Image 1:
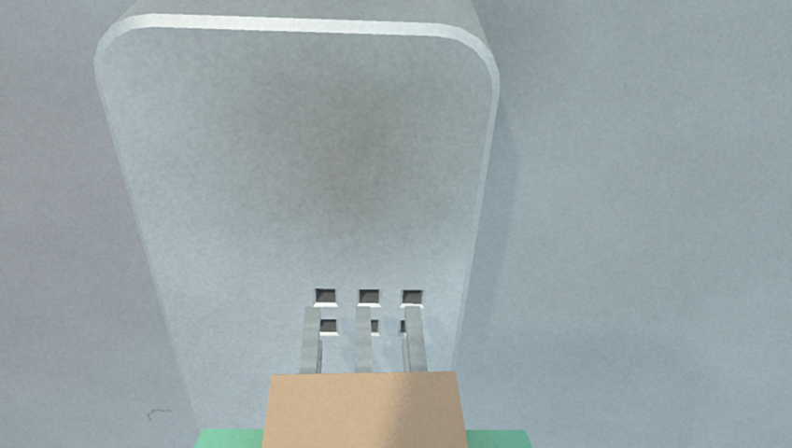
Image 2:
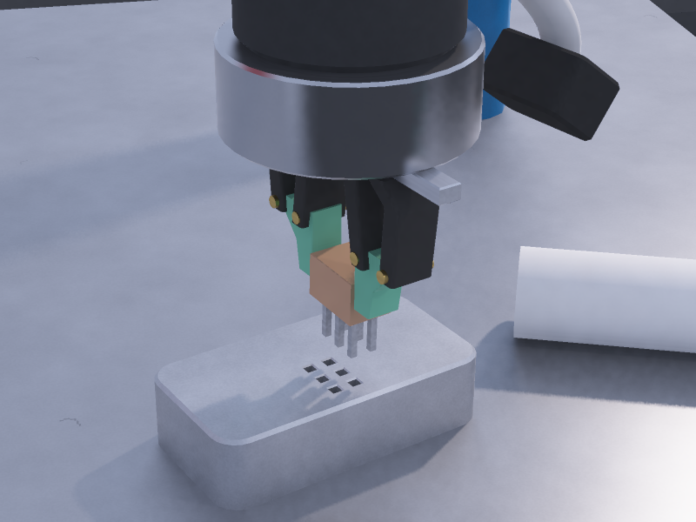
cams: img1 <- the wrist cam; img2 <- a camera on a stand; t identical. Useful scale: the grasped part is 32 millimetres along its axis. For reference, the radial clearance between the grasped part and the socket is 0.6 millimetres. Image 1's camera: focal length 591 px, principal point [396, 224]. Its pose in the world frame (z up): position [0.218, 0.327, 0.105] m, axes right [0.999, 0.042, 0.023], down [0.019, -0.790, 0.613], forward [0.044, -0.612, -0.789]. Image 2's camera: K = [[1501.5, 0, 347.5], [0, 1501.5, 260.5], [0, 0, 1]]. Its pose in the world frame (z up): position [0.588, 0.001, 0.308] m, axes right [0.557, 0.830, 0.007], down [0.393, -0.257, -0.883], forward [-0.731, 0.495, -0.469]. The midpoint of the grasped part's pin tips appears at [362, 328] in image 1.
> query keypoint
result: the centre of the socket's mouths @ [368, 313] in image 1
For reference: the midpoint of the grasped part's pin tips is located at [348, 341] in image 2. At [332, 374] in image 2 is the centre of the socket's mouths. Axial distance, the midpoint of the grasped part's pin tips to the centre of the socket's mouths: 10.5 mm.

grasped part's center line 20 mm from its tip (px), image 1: [364, 436]
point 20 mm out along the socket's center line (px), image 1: [367, 404]
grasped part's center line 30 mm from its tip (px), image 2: [351, 267]
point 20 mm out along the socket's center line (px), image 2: [332, 325]
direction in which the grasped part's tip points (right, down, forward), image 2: [-0.03, 0.87, 0.49]
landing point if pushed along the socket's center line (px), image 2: [348, 367]
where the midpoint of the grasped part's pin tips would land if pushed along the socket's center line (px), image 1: [363, 284]

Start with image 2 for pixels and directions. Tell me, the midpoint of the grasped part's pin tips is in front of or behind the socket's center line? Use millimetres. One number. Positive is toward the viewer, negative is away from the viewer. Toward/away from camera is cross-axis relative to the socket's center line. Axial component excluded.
-5

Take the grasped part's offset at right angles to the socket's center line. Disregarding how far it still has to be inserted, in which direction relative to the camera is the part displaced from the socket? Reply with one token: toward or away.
away

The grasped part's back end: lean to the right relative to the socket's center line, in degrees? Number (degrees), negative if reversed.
1

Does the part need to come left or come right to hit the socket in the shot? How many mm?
Left, 6 mm

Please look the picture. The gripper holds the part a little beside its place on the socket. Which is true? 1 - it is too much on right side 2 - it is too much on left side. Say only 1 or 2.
1

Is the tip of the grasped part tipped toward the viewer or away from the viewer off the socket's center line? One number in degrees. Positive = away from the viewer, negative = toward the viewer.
2

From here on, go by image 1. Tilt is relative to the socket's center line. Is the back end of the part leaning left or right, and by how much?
Right, 2°

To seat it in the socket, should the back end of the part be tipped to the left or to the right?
left
